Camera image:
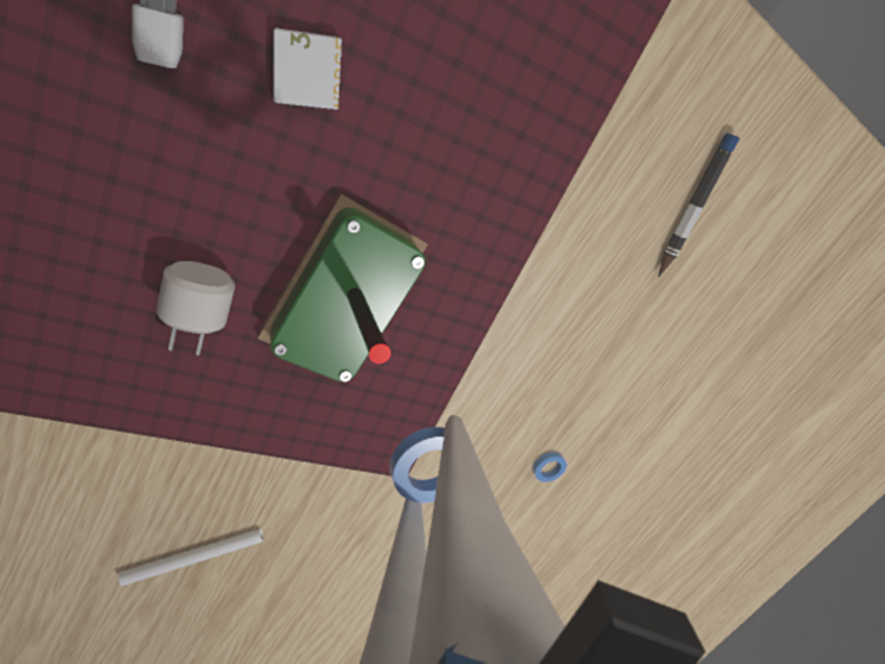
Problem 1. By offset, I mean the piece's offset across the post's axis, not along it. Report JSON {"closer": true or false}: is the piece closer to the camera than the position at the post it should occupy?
{"closer": false}
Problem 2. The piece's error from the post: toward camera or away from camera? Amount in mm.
Away from camera, 1 mm.
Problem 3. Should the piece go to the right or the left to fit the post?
It should go to the left.
